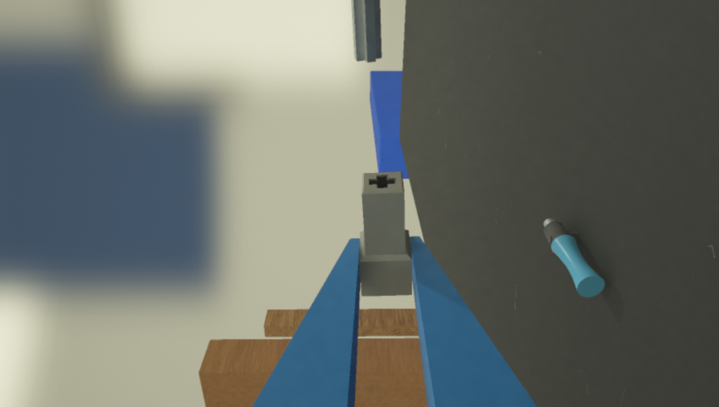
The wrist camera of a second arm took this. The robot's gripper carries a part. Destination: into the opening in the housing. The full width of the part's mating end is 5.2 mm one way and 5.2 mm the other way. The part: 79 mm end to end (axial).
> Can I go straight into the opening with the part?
No. Roll the part 16 degrees clockwise, as seen from its rear end. Shift the part 1.9 mm to the right and 3.7 mm nearer to the camera. Then slide it straight in.

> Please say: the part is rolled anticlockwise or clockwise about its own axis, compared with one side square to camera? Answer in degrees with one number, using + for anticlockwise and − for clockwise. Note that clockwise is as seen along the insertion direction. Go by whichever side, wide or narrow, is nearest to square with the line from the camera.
+15
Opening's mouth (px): (382, 181)
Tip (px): (368, 58)
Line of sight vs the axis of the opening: 61 degrees
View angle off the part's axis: 74 degrees
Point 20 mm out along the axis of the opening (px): (379, 94)
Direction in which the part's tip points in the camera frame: [0.05, 0.84, 0.54]
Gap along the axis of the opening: 26.1 mm
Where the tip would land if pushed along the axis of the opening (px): (373, 173)
